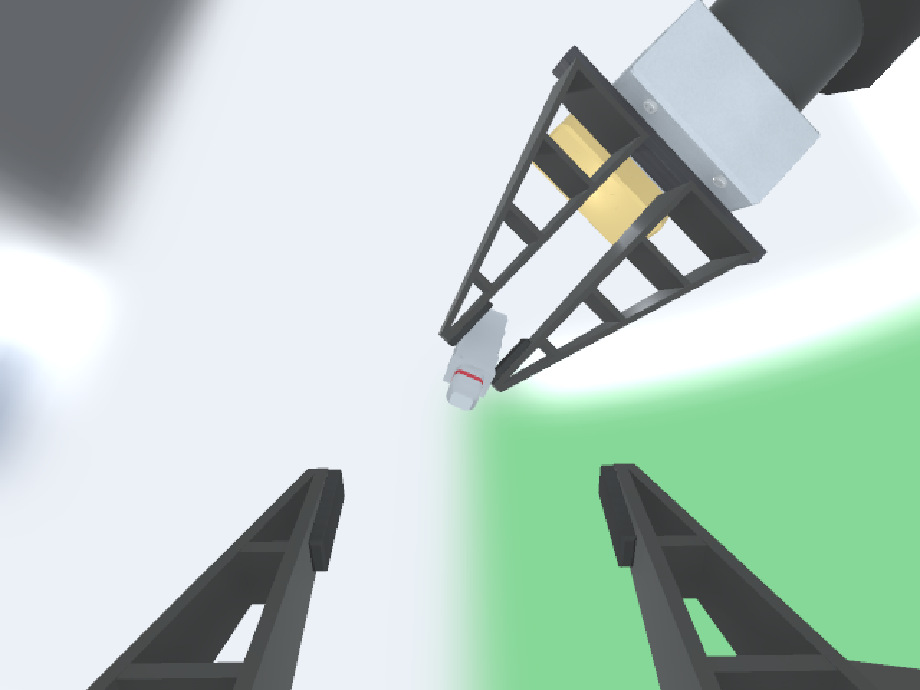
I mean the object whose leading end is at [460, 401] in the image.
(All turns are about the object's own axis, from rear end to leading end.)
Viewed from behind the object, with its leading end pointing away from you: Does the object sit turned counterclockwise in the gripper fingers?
No

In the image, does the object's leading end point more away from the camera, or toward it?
Toward

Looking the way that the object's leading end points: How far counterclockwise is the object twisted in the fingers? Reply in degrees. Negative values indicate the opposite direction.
-21.5
